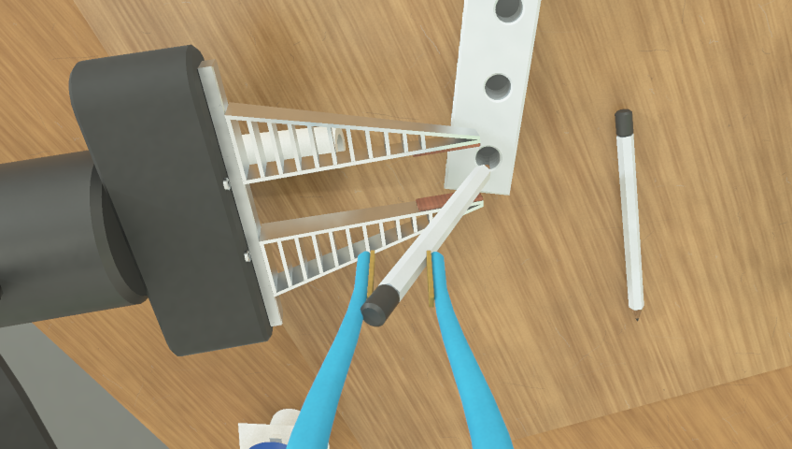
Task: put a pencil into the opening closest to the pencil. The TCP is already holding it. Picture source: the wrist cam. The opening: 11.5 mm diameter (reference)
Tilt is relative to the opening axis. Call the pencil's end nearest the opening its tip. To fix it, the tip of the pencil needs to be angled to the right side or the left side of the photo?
It needs to be angled to the left side.

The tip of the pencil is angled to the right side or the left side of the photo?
It is angled to the right side.

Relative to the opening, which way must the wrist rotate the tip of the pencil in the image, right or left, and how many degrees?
Left, 17 degrees

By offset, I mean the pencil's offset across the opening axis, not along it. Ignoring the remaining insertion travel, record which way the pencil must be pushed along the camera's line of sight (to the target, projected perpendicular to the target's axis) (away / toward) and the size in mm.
Away, 2.4 mm
